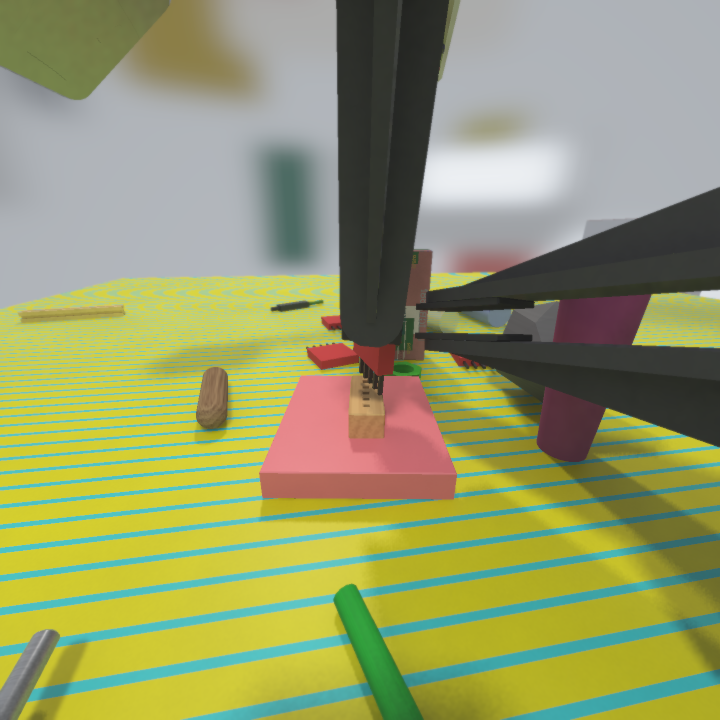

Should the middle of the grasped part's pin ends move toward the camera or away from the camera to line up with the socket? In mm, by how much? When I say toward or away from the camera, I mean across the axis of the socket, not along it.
toward, 1.7 mm
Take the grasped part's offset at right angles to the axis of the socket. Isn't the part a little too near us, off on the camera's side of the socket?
No
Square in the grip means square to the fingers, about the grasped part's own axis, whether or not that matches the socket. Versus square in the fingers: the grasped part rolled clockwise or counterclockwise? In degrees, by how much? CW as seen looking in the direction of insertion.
counterclockwise, 27°
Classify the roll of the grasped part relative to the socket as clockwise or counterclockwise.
counterclockwise
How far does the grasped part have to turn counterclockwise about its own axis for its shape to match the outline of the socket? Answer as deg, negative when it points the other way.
-20
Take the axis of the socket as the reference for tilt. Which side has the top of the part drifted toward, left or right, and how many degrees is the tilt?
Right, 3°
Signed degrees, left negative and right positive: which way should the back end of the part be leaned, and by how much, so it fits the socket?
-3°
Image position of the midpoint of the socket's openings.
[366, 392]
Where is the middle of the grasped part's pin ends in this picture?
[369, 382]
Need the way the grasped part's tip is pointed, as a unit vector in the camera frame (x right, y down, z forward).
[-0.05, 0.93, 0.37]
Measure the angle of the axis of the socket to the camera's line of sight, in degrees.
63°
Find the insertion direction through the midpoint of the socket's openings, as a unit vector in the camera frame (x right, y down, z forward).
[0.00, 0.93, 0.37]
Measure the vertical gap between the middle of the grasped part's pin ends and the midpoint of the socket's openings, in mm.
3.5 mm
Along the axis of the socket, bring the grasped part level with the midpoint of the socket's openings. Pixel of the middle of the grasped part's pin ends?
[369, 390]
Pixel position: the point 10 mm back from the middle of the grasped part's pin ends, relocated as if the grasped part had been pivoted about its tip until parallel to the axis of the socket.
[370, 359]
